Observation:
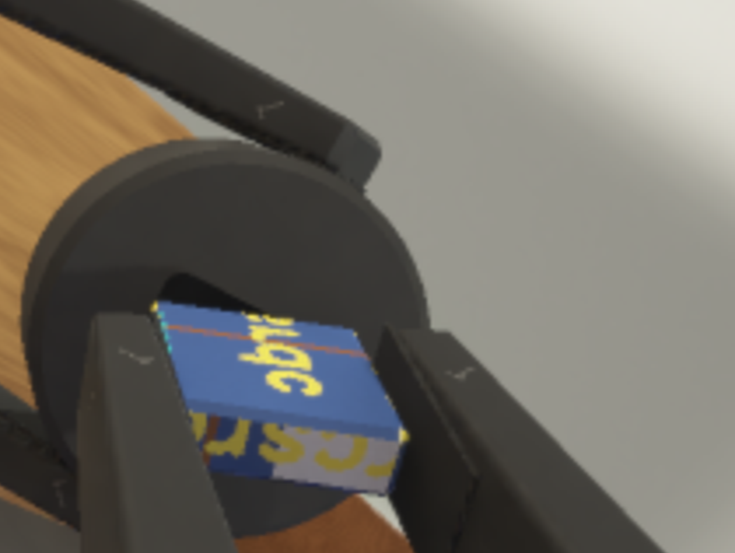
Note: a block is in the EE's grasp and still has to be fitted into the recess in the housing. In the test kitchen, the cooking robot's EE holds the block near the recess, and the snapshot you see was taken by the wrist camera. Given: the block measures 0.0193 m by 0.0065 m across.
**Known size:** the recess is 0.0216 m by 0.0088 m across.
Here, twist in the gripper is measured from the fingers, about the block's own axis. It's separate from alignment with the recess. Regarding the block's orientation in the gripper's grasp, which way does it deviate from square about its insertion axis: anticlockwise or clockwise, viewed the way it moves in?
Clockwise
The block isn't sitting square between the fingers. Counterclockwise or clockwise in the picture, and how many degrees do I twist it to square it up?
Counterclockwise, 3.2°
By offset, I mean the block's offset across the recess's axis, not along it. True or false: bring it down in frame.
True
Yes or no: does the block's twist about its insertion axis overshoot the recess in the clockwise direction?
No
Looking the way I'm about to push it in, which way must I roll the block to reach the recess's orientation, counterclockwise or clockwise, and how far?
Clockwise, 19.0°.
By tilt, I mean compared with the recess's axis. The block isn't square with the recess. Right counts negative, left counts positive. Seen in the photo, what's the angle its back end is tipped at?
2.7°
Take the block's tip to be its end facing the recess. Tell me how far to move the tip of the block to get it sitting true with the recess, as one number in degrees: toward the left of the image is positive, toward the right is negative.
2.7°
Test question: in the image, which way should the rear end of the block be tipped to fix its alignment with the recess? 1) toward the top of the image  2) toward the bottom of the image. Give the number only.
1
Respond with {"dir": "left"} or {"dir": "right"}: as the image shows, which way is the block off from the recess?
{"dir": "left"}
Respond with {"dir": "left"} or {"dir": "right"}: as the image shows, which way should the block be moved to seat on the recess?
{"dir": "right"}
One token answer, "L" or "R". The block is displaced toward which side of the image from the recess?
L
